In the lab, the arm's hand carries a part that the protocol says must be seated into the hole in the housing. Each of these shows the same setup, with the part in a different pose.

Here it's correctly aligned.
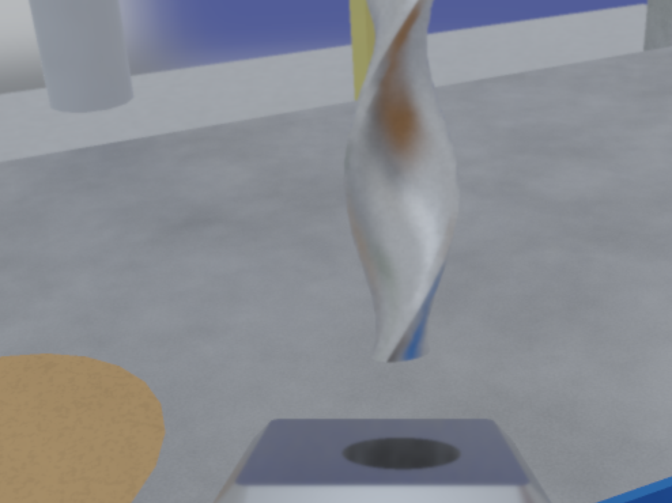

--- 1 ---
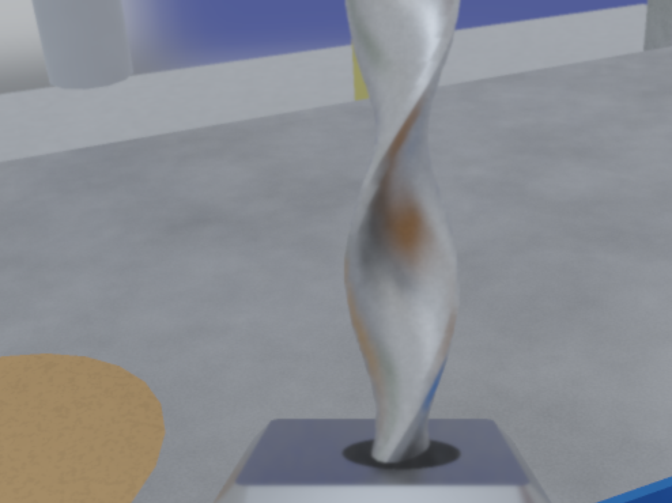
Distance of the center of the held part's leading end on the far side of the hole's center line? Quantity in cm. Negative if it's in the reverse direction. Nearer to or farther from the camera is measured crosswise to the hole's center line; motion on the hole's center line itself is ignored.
0.00

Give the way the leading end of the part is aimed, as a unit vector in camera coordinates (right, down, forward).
[0.00, 1.00, -0.01]

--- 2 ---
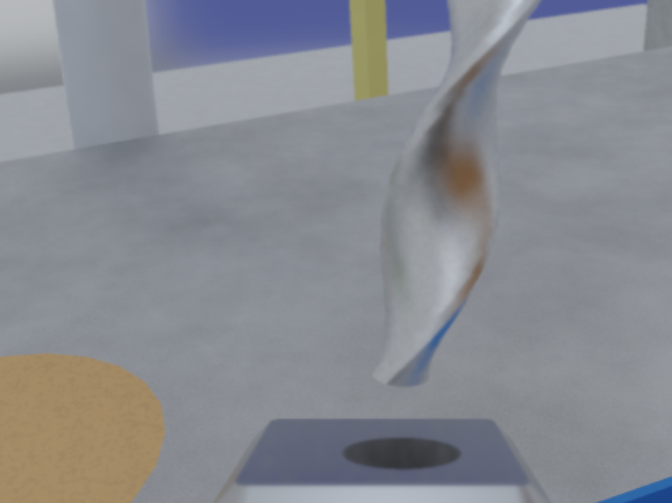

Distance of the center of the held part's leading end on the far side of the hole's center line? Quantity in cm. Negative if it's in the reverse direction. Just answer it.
0.01

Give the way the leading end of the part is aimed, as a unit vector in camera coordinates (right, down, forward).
[-0.23, 0.97, 0.04]

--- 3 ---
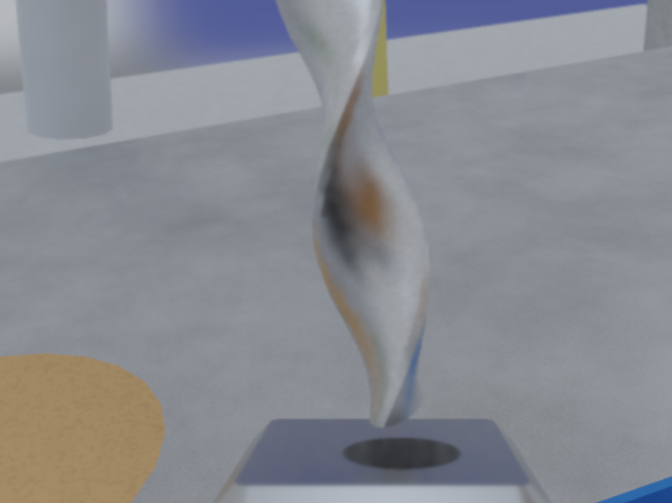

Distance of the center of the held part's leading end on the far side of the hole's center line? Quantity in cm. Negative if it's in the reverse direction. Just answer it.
0.45

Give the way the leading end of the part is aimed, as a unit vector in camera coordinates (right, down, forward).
[0.16, 0.98, 0.09]

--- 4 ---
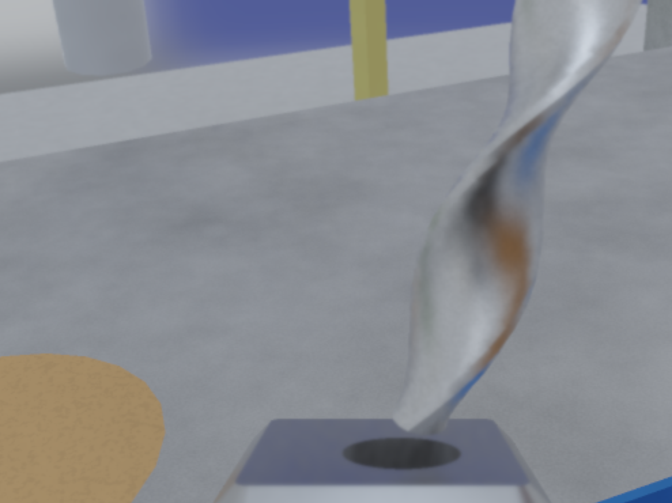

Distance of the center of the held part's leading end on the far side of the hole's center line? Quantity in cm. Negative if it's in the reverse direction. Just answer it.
-0.22

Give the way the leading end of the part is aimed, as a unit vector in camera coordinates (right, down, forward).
[-0.34, 0.94, 0.05]

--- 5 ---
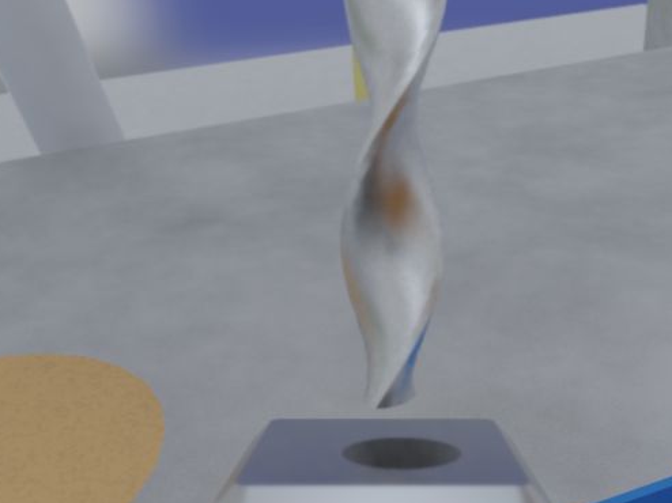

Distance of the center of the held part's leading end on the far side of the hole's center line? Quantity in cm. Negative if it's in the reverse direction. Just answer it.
1.03

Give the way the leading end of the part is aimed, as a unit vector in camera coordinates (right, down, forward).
[-0.01, 1.00, 0.01]

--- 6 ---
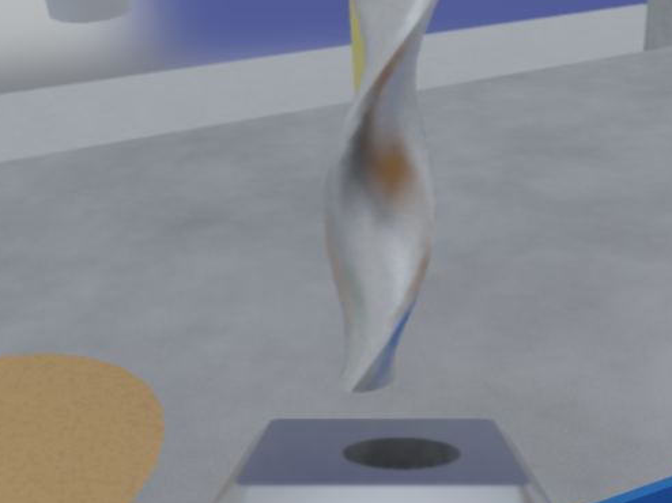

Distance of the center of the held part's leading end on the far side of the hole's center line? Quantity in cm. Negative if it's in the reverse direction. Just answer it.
0.16

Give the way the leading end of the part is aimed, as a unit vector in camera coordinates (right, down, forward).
[-0.07, 1.00, 0.06]

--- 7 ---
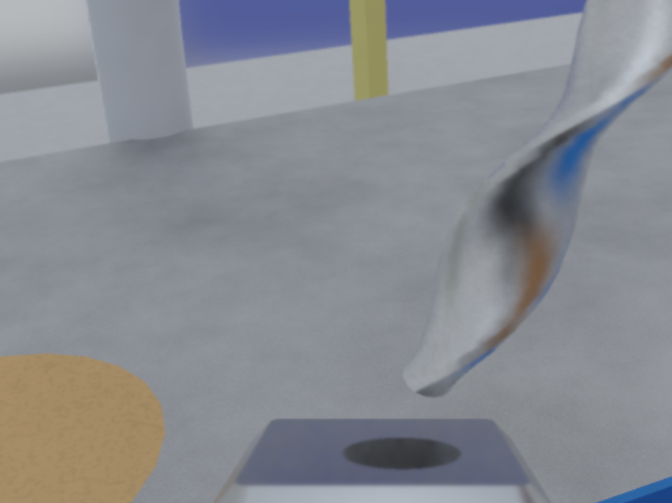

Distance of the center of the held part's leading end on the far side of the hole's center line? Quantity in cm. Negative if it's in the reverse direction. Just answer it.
0.35

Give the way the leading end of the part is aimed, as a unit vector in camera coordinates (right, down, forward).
[-0.47, 0.86, 0.20]
